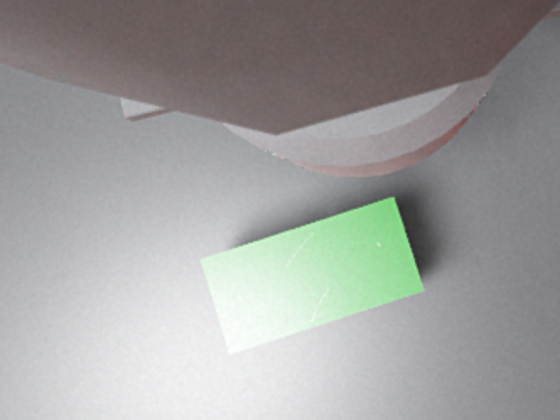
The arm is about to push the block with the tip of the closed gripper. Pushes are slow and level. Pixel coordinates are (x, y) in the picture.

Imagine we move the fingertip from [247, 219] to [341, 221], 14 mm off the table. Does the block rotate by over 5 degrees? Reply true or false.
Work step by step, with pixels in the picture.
In the picture, it goes mostly right.
The center of mass is at [318, 270].
The push's line passes above the center of mass.
Pushing right, above the center of mass, turns it clockwise.
Answer: true
